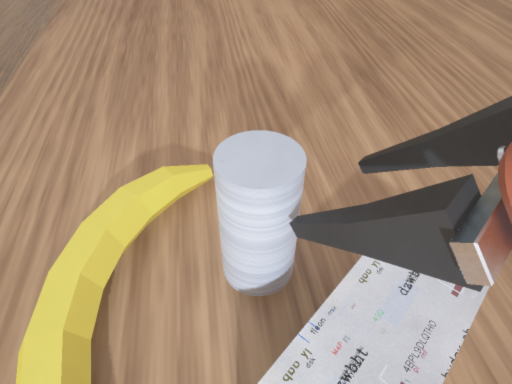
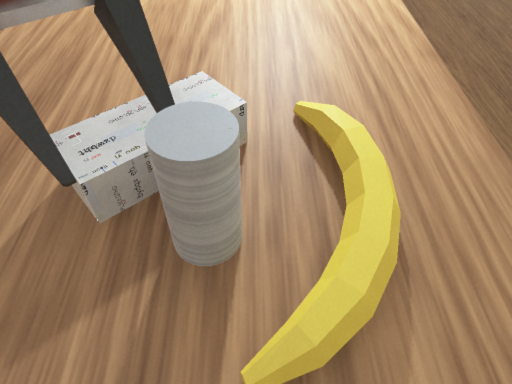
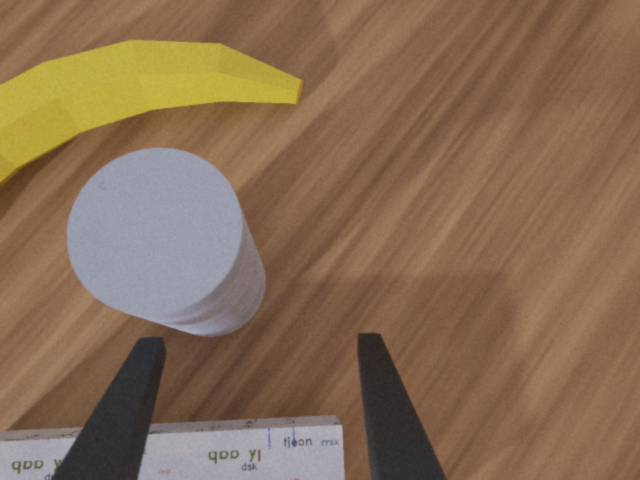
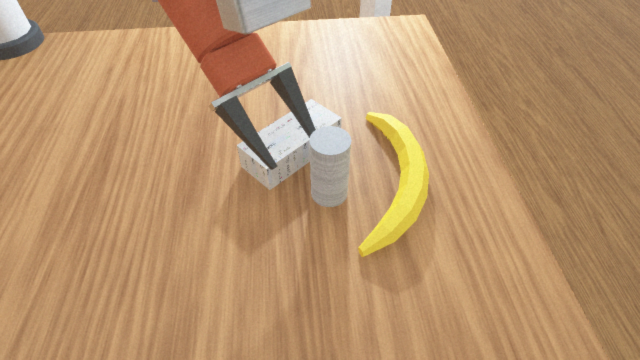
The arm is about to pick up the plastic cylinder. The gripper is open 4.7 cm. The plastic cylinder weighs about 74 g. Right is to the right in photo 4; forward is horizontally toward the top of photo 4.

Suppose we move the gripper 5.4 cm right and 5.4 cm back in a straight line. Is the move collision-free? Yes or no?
No
